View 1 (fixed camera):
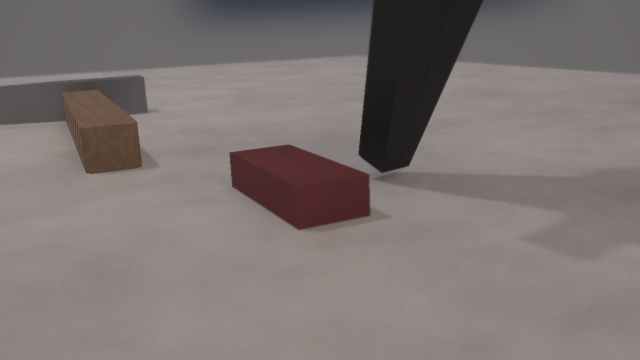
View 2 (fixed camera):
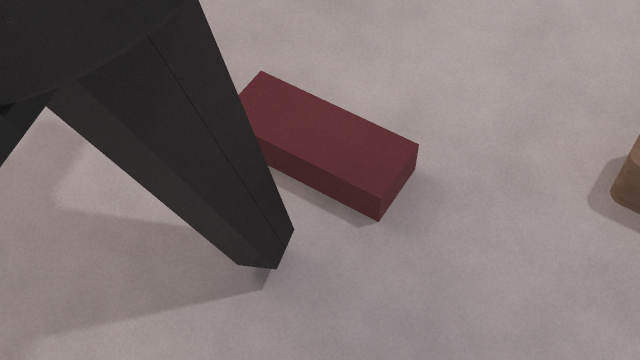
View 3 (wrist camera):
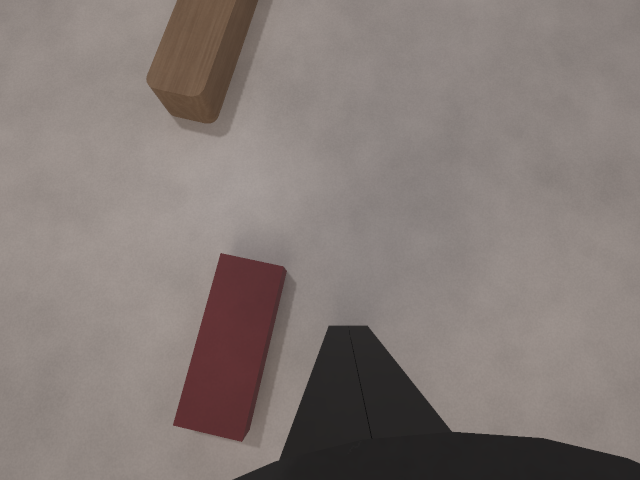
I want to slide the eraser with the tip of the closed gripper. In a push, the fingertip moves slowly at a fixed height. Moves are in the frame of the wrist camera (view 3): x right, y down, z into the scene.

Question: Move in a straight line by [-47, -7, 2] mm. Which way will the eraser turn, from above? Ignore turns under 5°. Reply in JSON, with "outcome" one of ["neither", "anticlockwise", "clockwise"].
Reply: {"outcome": "anticlockwise"}
